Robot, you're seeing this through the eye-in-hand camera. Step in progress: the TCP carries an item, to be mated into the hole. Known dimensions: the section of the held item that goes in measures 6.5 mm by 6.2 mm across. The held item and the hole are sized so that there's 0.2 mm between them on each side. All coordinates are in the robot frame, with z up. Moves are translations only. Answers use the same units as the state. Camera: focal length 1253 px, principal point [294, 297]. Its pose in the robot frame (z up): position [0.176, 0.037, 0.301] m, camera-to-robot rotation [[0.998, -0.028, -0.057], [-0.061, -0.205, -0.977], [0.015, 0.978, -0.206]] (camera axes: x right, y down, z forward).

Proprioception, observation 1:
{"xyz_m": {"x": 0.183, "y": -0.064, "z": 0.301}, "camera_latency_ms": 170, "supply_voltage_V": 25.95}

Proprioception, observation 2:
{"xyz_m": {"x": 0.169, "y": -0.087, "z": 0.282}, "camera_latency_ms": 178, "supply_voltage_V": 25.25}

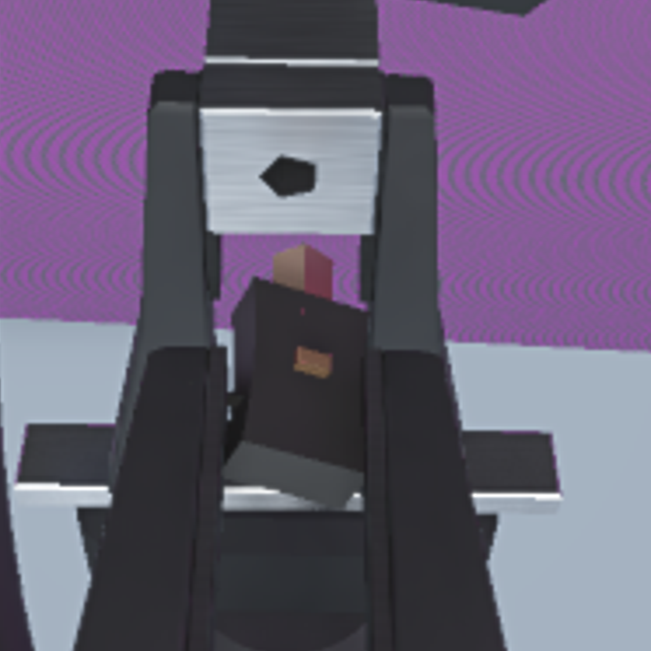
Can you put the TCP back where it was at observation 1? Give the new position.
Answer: {"x": 0.183, "y": -0.064, "z": 0.301}

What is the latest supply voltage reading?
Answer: 25.25 V
